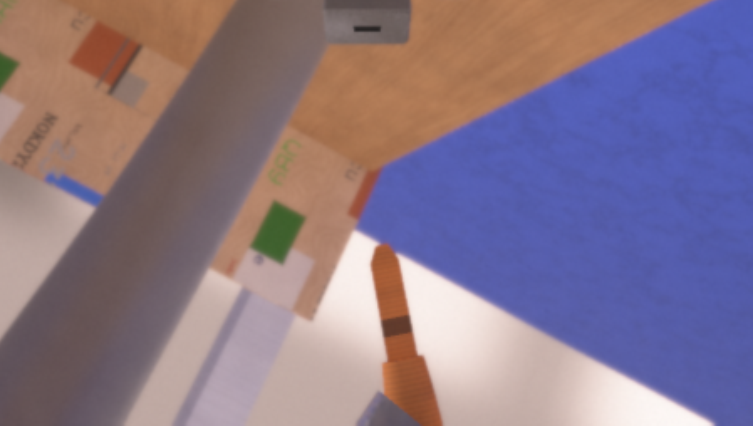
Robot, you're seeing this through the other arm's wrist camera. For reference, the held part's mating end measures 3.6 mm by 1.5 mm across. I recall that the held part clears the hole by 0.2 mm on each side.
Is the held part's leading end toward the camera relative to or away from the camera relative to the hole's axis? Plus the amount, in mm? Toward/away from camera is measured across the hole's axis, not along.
Toward, 0.4 mm
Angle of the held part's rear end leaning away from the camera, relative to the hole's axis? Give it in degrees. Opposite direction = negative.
8
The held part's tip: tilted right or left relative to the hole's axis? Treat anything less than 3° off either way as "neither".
Left
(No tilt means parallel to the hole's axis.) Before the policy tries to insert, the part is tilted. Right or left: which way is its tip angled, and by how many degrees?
Left, 11 degrees
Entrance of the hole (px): (367, 29)
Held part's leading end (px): (381, 244)
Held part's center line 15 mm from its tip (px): (406, 379)
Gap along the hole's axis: 29.7 mm
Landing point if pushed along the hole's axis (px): (379, 27)
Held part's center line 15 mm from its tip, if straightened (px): (382, 382)
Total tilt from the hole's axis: 13°
